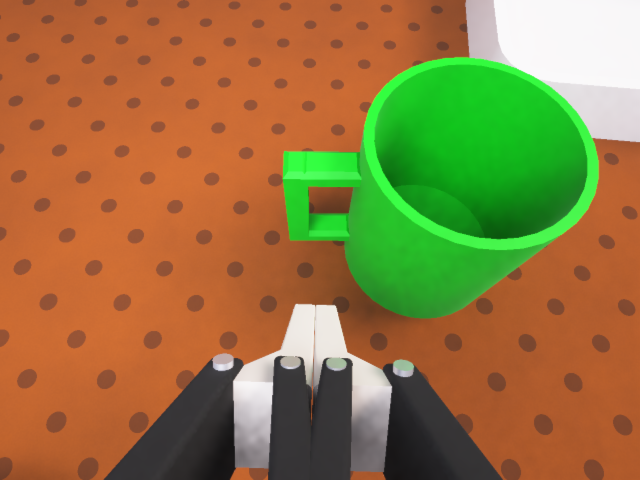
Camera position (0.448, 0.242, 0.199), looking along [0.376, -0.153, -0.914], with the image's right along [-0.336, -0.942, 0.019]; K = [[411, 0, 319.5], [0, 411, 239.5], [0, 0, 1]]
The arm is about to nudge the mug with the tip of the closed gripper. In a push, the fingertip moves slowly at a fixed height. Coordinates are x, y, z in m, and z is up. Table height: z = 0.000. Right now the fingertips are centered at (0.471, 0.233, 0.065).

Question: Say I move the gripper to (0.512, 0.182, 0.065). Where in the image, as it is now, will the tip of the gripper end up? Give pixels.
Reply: (404, 188)

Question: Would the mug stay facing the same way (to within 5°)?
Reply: No

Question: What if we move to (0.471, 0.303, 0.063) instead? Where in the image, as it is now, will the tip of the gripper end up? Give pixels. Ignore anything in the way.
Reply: (97, 416)

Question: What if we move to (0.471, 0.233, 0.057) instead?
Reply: (314, 342)

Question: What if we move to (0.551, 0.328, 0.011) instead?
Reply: (73, 266)

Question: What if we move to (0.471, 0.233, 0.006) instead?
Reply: (313, 361)

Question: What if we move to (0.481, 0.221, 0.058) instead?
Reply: (337, 301)

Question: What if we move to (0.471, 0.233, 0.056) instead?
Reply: (314, 342)

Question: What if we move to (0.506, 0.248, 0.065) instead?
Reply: (242, 257)
